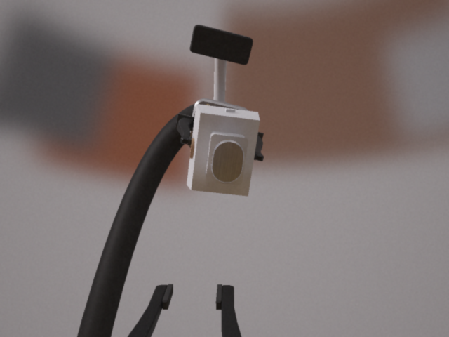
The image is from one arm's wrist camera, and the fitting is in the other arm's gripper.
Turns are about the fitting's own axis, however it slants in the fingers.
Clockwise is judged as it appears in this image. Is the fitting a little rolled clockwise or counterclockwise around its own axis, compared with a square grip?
counterclockwise

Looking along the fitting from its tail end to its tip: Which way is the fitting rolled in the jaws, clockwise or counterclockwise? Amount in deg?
5.6° clockwise

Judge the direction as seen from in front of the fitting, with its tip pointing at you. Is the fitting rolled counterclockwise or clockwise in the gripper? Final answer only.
counterclockwise

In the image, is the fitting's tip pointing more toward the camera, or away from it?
toward

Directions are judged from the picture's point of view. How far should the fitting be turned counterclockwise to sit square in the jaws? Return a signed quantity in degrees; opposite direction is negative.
-5.6
